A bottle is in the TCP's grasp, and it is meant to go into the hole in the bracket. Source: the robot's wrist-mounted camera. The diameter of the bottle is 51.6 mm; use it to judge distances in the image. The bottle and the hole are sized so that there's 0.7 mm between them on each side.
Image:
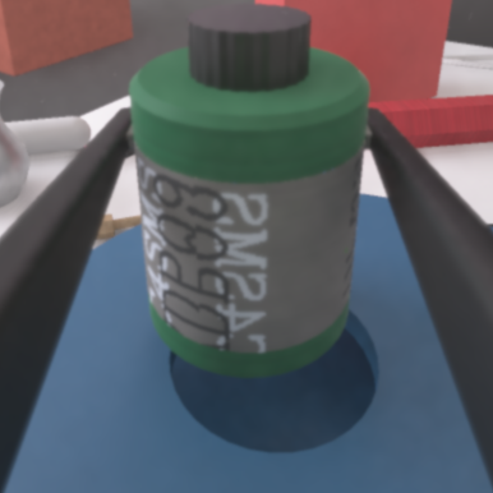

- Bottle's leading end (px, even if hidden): (248, 299)
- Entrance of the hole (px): (272, 350)
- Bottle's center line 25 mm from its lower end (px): (248, 220)
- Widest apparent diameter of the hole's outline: 210 px
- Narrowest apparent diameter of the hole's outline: 172 px
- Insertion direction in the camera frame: [0.01, 0.92, 0.40]
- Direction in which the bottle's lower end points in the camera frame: [0.01, 0.92, 0.40]
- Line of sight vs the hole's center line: 42°
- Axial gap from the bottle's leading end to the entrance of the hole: 9 mm
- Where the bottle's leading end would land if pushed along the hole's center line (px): (248, 325)
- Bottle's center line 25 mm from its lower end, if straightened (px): (248, 220)
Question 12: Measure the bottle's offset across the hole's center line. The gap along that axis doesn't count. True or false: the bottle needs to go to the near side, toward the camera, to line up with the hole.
True
